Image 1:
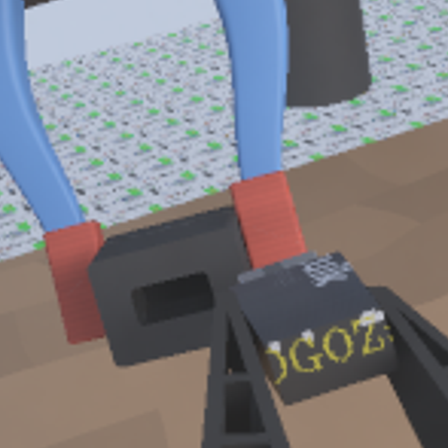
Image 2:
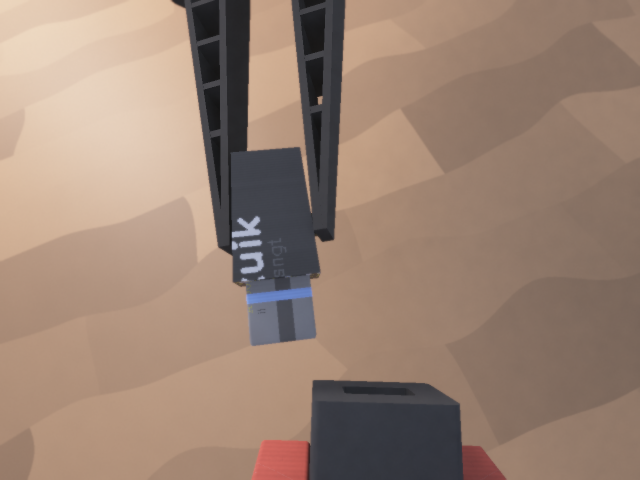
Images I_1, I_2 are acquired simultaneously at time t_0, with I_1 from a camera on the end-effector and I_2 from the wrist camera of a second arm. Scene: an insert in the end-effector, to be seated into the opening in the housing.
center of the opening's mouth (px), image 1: (173, 298)
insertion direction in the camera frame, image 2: [-0.03, 0.98, -0.20]
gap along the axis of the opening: 9 mm
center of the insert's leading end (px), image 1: (280, 279)
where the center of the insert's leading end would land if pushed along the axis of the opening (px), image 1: (280, 265)
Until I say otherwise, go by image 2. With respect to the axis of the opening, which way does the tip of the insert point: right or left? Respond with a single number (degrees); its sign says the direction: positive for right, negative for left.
+9
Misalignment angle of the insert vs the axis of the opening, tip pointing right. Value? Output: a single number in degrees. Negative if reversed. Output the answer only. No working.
+9
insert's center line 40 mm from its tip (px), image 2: (268, 167)
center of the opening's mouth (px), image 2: (377, 390)
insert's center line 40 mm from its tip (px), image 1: (328, 351)
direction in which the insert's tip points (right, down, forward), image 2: [0.12, 0.97, -0.22]
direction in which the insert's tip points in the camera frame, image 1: [0.03, -0.03, 1.00]
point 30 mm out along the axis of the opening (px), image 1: (155, 352)
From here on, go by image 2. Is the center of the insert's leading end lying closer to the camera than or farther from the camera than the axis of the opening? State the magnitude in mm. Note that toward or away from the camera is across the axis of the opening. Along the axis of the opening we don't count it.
closer, 2 mm
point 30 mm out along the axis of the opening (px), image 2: (377, 250)
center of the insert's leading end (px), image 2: (284, 341)
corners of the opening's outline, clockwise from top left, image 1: (129, 290), (206, 270), (217, 307), (140, 326)
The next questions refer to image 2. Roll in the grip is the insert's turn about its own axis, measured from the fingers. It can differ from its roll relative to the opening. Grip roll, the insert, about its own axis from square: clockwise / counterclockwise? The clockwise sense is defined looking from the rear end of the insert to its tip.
counterclockwise
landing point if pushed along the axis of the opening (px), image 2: (281, 389)
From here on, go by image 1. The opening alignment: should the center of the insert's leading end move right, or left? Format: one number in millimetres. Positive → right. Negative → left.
-19
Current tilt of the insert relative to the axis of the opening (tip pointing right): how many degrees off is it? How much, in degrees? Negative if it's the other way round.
-9
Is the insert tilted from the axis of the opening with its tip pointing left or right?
left
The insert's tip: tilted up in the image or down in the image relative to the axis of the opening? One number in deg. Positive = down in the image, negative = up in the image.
+1
